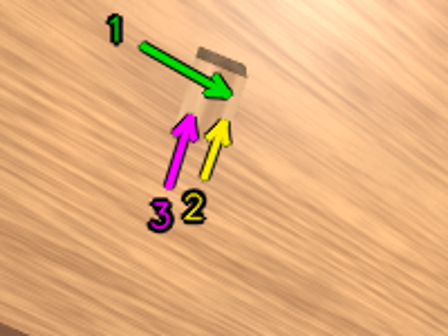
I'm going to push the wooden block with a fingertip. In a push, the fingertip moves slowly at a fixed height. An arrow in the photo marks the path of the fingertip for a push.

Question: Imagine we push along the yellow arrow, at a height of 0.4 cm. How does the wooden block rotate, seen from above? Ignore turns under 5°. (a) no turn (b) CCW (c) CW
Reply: b
